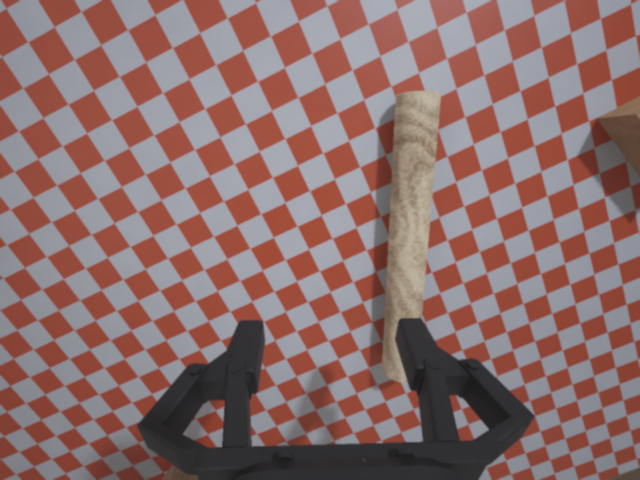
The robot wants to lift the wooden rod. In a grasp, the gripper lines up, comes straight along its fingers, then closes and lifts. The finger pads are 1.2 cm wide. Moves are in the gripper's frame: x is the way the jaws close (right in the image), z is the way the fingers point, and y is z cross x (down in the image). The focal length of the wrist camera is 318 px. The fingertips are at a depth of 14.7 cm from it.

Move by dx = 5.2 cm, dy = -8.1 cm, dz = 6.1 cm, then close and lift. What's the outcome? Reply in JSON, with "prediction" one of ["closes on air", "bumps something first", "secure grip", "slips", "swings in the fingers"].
{"prediction": "closes on air"}

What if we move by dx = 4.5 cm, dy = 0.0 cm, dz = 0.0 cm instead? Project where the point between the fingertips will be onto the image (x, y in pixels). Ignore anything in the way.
(426, 328)

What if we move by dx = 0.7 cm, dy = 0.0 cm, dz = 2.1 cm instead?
(341, 299)

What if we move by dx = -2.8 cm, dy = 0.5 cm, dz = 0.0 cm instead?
(270, 338)

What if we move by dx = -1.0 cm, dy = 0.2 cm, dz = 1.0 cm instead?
(309, 318)

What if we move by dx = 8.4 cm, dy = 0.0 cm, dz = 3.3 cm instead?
(477, 283)

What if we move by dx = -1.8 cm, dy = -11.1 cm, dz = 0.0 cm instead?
(281, 48)

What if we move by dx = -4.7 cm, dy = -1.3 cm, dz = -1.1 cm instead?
(218, 330)
